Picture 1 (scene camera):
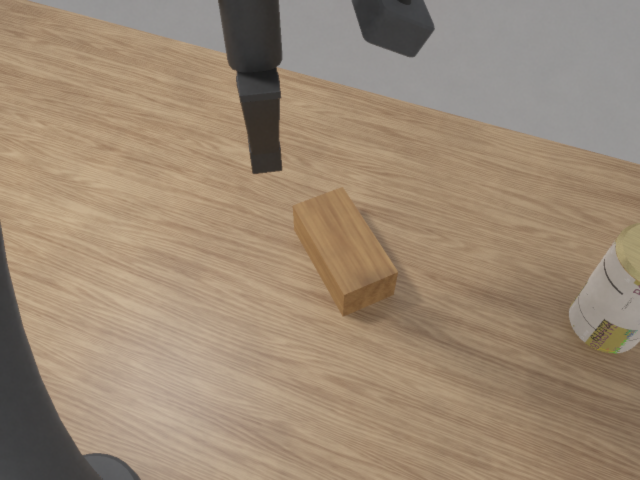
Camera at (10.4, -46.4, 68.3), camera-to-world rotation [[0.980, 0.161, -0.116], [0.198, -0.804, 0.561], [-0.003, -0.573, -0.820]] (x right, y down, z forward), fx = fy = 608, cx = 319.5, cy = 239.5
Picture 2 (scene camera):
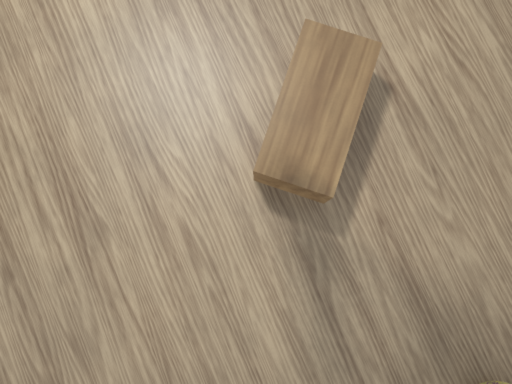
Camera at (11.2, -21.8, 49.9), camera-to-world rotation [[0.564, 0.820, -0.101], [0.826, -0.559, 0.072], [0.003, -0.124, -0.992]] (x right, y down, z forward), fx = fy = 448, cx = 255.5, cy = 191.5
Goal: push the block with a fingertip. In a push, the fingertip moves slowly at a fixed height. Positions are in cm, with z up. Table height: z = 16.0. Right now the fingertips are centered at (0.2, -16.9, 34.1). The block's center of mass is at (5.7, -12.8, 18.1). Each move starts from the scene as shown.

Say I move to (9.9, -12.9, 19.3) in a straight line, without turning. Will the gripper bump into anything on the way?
Yes.

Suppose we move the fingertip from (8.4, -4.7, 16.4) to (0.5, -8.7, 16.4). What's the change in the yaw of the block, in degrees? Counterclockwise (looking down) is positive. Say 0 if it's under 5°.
39

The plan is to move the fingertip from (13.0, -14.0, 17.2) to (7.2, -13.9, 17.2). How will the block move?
It slides, and turns clockwise by about 20° (seen from above).

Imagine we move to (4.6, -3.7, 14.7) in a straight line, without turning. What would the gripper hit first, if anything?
The block

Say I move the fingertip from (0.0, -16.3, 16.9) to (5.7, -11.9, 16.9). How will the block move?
It slides, and turns clockwise by about 20° (seen from above).

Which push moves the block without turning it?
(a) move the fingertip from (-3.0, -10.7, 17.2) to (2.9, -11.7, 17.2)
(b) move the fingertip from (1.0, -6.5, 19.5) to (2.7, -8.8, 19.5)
(b)

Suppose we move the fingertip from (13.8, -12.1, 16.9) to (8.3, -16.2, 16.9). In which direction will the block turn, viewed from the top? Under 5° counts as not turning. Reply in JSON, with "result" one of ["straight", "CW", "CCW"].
{"result": "CW"}

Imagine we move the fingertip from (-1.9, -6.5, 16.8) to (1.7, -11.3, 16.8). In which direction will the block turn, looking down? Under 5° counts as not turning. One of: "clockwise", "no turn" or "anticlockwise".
anticlockwise

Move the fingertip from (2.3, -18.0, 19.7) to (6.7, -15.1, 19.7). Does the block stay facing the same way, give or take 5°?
No.

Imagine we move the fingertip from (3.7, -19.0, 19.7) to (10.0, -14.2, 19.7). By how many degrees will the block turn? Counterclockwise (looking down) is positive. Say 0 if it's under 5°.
47
